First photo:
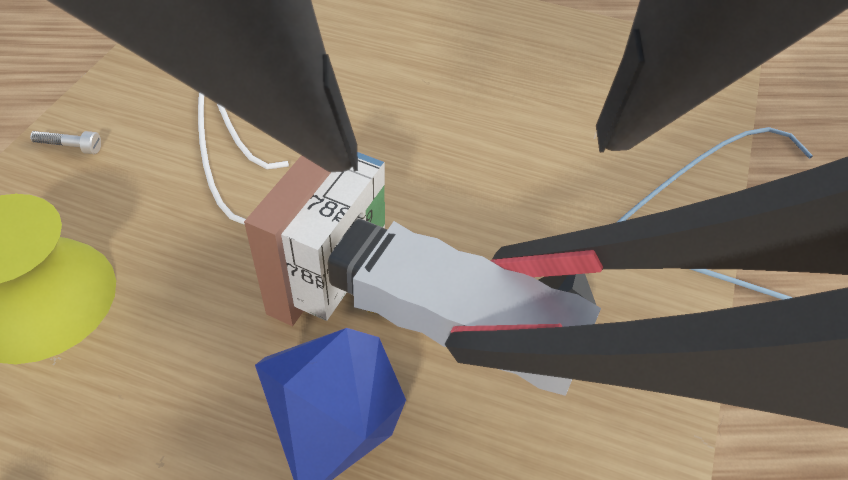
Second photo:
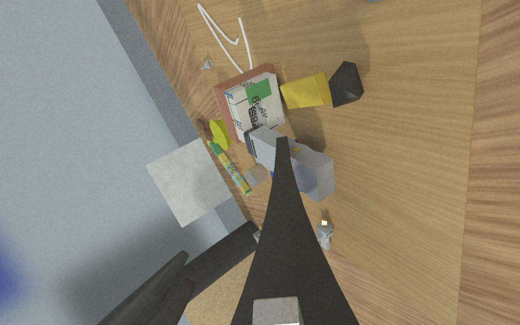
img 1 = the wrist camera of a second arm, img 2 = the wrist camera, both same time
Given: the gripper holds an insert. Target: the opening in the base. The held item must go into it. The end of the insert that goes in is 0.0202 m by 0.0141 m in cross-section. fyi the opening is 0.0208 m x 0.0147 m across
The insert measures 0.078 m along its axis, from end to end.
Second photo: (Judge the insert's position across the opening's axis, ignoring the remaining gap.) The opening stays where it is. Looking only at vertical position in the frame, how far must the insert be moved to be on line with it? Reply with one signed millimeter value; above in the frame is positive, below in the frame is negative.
+17.8 mm

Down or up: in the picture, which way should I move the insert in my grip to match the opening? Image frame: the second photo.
up
